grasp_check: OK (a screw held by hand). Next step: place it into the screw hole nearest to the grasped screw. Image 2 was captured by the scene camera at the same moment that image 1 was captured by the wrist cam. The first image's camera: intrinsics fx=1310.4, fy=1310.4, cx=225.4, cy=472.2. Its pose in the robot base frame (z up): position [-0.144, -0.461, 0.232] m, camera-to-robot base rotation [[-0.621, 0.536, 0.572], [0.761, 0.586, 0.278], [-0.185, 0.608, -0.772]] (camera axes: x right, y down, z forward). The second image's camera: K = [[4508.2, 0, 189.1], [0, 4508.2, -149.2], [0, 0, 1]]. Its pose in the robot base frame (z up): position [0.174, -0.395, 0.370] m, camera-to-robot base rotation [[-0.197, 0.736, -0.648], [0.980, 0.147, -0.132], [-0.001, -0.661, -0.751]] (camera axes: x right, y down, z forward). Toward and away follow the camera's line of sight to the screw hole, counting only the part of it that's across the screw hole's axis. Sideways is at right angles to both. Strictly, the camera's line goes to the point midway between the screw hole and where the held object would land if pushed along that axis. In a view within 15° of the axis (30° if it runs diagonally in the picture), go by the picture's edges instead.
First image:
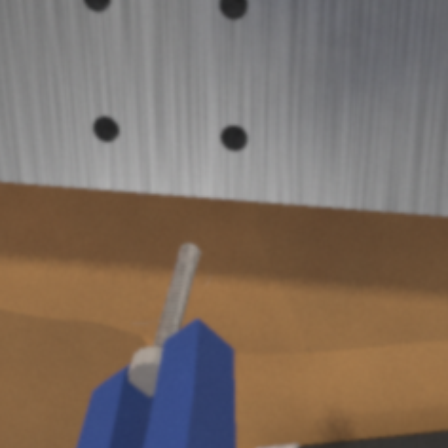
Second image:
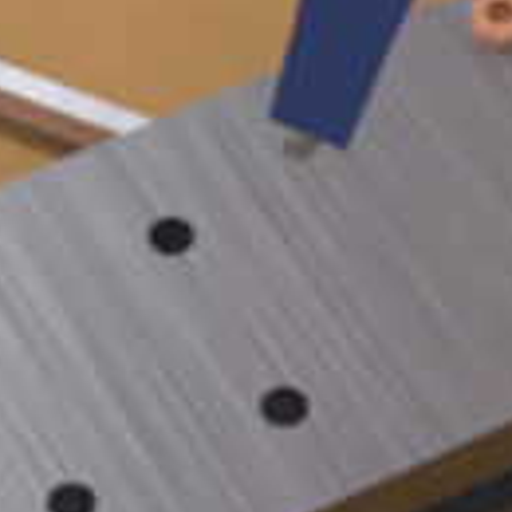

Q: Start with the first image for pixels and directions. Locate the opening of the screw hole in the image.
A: (234, 138)

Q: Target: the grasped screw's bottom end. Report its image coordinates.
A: (190, 250)

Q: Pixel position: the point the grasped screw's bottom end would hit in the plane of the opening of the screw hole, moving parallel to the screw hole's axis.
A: (238, 139)

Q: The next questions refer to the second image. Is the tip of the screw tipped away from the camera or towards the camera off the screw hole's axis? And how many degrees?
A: Hard to tell from this view: somewhere between 20 degrees towards and 20 degrees away. A closer look or another angle would help.

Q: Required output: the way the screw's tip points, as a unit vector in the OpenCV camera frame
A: [-0.13, 0.45, 0.88]

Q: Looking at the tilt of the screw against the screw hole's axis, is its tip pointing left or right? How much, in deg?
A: Can't tell exactly from this view: somewhere between 22 degrees left and 14 degrees right. I'd look again from closer, or from another side.

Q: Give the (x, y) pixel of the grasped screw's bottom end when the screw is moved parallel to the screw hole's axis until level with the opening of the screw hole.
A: (292, 404)

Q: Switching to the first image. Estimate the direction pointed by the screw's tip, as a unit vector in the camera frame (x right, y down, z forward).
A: [0.18, -0.81, 0.57]

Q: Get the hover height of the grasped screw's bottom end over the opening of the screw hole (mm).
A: 38

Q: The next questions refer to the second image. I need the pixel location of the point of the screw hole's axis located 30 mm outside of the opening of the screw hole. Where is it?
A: (289, 205)

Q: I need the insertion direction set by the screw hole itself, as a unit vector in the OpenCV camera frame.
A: [0.00, 0.66, 0.75]

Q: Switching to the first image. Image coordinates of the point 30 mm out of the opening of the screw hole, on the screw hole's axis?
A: (196, 223)

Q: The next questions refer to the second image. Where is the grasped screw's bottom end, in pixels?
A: (299, 145)

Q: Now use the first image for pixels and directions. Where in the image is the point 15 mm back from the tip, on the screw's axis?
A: (168, 330)

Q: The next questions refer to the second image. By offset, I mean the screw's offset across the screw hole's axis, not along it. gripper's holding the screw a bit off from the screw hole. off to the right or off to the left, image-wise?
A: to the right

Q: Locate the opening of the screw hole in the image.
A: (284, 406)

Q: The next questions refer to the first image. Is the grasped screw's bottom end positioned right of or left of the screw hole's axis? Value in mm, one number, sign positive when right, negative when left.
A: 1

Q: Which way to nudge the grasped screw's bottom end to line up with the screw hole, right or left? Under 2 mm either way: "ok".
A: ok

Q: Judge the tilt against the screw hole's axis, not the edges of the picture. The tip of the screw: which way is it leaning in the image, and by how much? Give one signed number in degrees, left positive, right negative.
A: 6°
